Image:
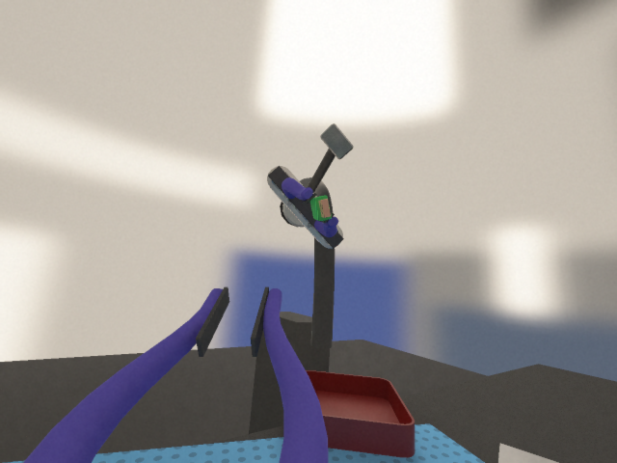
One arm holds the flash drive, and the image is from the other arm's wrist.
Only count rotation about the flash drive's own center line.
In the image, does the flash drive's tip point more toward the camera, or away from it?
toward
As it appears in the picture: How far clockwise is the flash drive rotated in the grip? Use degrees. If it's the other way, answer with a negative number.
+30
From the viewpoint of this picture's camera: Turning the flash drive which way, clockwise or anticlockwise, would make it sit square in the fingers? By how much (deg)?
30 degrees anticlockwise
